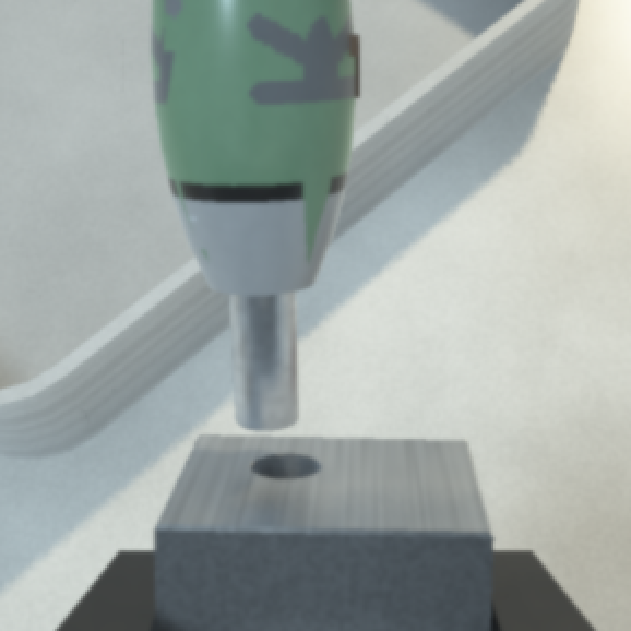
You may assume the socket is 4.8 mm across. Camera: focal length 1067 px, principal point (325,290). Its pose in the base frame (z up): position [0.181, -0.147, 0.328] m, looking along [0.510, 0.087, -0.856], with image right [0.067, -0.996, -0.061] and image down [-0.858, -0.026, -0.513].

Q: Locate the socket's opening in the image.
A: (286,465)

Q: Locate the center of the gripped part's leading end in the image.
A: (267,419)

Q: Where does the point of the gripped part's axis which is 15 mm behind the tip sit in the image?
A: (259,204)

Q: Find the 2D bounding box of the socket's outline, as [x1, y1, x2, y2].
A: [251, 453, 321, 478]

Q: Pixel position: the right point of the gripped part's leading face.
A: (299,418)

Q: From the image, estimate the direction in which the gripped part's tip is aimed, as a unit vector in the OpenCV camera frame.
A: [0.02, 0.97, 0.24]

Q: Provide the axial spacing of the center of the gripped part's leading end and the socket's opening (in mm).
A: 2.8 mm

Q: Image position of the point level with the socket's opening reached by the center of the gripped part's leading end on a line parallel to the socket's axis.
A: (267,458)

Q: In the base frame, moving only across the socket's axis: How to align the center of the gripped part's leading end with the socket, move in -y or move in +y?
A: -y

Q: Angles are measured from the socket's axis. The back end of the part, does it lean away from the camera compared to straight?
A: No

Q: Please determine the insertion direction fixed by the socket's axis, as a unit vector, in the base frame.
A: [-0.74, 0.00, -0.67]

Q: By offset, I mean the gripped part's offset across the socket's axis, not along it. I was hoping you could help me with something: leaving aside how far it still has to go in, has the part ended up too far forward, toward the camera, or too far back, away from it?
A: back

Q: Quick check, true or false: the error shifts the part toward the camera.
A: False

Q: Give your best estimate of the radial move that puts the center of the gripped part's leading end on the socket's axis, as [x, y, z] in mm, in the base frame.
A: [-0.9, -1.5, 0.9]

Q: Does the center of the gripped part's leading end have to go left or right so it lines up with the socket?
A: right

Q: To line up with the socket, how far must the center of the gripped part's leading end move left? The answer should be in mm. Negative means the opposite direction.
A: -1.3

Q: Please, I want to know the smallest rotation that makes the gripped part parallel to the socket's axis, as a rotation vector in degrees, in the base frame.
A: [1, 3, -1]
